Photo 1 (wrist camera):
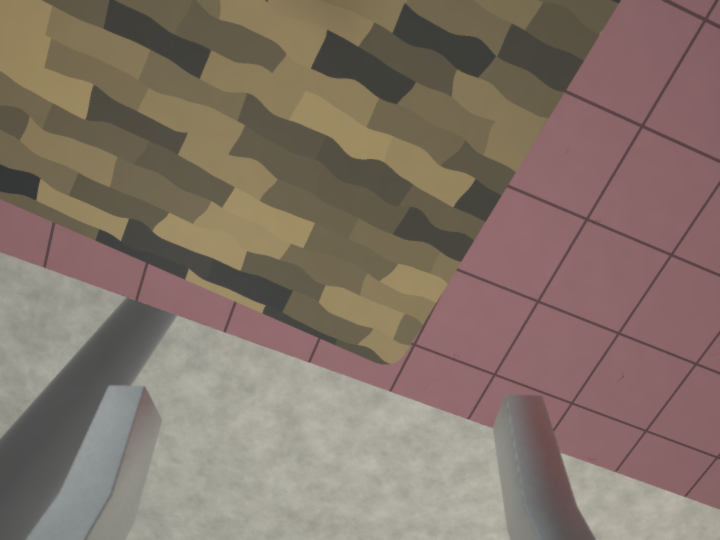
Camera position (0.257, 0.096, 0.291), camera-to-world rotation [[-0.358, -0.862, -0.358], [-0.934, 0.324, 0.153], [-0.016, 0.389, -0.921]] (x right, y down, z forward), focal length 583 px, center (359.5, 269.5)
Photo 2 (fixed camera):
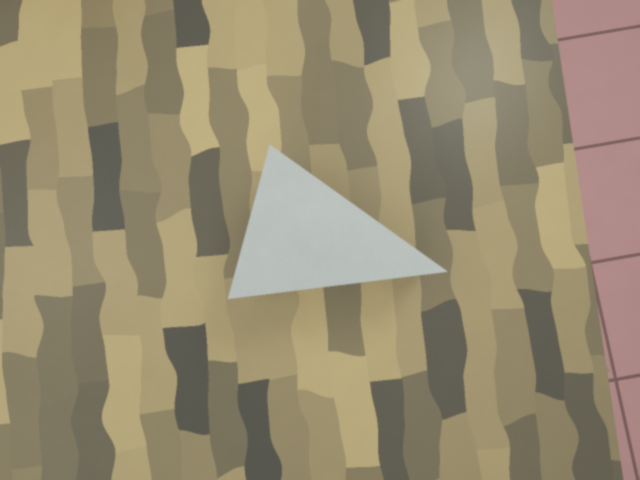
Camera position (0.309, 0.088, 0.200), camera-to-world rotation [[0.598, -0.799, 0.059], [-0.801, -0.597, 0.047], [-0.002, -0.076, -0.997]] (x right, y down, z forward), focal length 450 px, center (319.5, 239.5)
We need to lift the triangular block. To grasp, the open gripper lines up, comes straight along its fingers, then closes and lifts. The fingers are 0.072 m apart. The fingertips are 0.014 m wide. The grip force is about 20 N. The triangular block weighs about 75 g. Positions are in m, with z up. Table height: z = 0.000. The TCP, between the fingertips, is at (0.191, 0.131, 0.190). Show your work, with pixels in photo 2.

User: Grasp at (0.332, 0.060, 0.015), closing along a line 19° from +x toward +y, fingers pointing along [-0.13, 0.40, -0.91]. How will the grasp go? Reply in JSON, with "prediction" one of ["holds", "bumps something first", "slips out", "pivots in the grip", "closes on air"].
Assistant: Open fingertips: (381, 354) and (434, 188)
Their height above the table: 0.015 m
Way in: clear.
The fingers overlap it by 0.026 m from their tips.
Width at the pads: 0.011 m
Once gripped, the pads press on it about 20° from head-on.
Weight: about 75 g
Center of mass: (315, 241)
The pads can hold that.
Answer: {"prediction": "holds"}
